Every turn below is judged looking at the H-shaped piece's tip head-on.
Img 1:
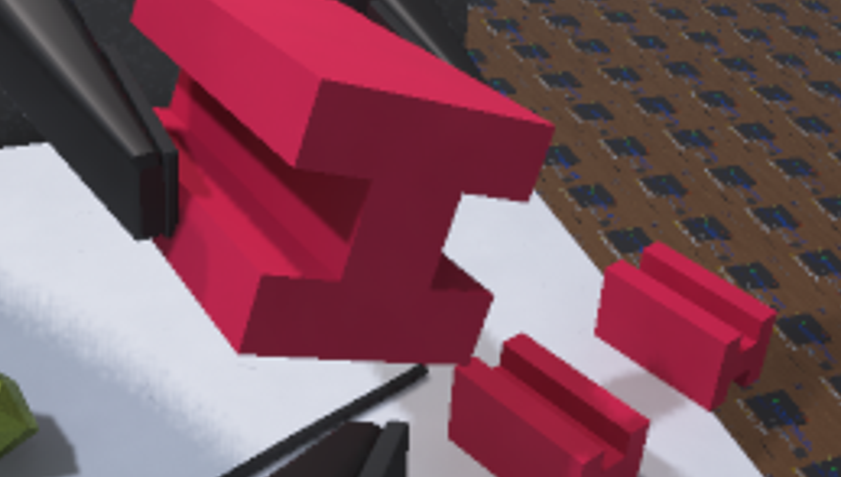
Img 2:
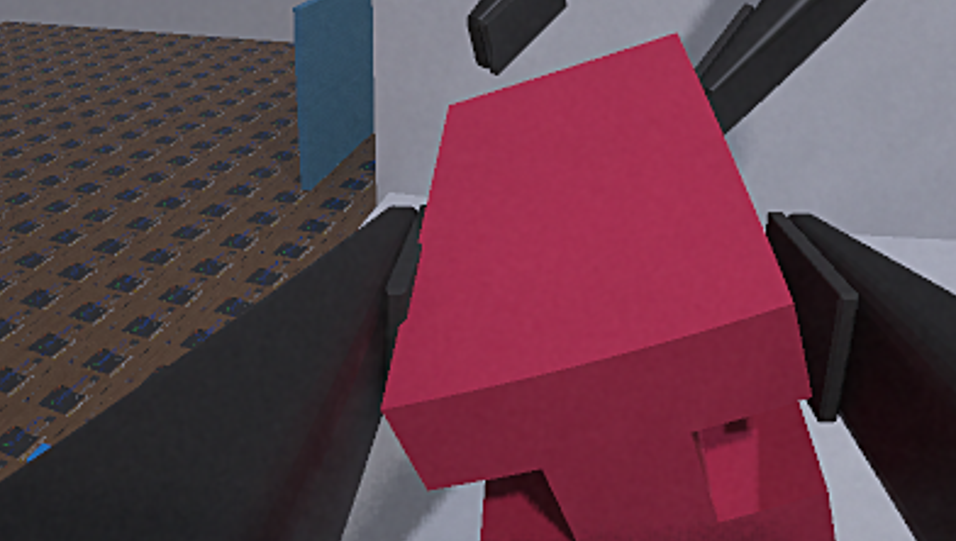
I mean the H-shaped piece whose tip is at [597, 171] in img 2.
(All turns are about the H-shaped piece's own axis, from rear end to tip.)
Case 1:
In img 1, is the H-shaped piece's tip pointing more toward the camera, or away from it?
toward
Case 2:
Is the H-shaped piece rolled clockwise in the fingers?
yes
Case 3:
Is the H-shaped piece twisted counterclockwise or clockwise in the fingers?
clockwise
